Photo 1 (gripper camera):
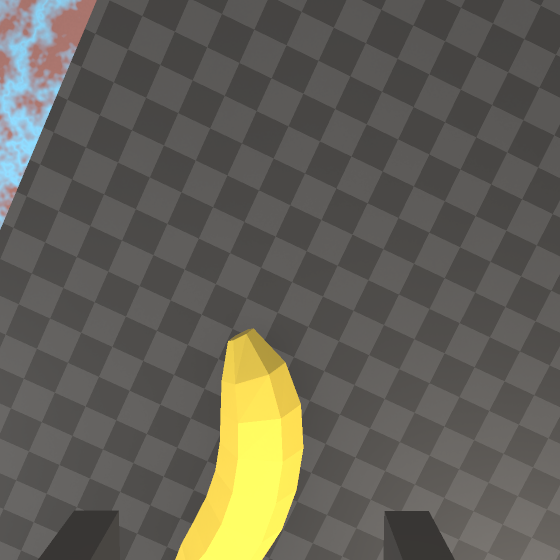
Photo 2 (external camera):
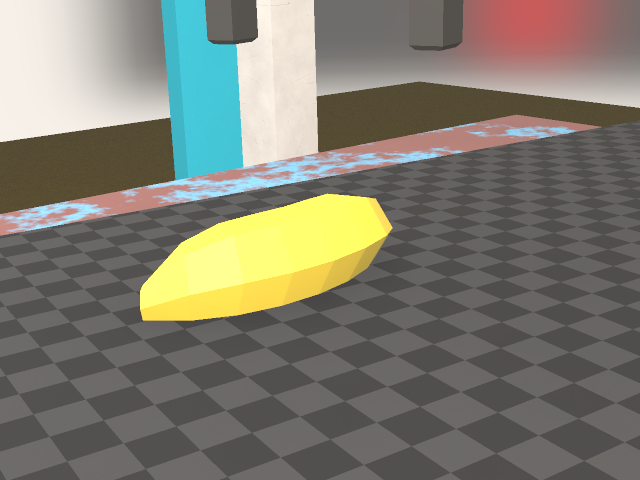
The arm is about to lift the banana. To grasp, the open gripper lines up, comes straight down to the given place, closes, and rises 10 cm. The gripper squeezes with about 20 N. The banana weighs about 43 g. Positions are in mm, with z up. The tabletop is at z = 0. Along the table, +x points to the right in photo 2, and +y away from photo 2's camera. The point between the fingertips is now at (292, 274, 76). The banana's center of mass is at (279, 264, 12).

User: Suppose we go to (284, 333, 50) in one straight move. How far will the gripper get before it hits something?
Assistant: All the way
